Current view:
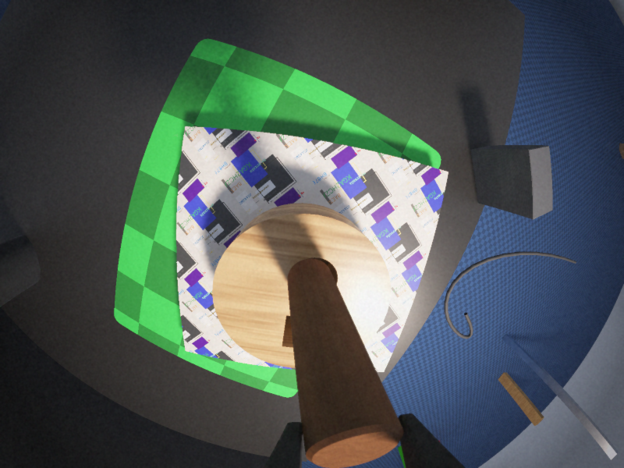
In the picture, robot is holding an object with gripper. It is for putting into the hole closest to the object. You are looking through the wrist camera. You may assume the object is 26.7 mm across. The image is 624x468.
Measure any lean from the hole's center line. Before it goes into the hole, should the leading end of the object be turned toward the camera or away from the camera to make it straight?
away

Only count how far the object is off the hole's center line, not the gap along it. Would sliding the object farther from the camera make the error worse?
No

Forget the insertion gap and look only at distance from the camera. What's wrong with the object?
Too close to the camera.

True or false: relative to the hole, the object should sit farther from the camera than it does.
True

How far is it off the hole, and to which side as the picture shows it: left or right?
3.0 mm to the left

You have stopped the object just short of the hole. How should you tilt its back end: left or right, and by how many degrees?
Left, 4°

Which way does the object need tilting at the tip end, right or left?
Right
